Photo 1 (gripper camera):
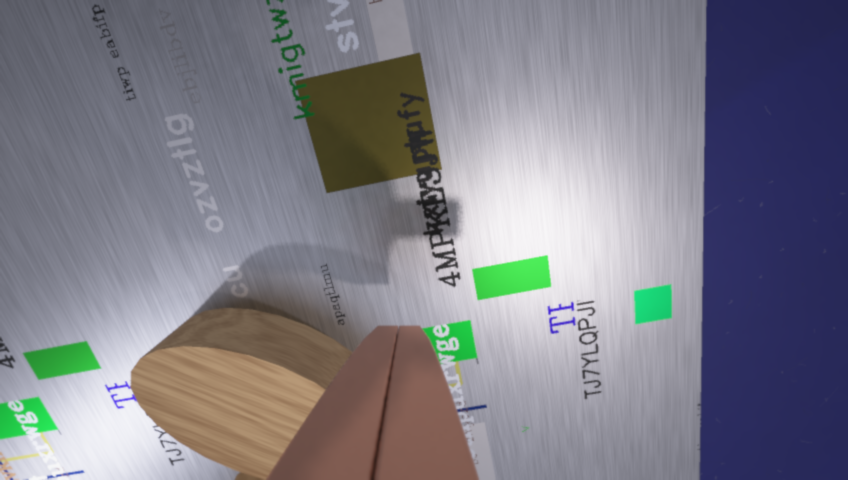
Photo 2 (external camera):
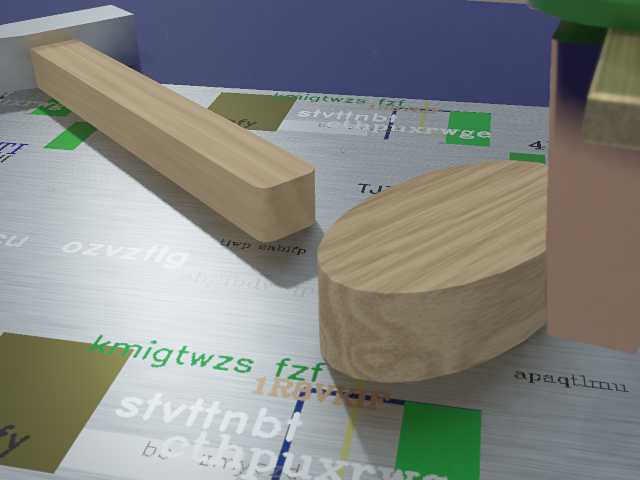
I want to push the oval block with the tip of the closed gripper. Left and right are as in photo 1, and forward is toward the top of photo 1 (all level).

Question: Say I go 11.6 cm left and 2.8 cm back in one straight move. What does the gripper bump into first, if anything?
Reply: Nothing
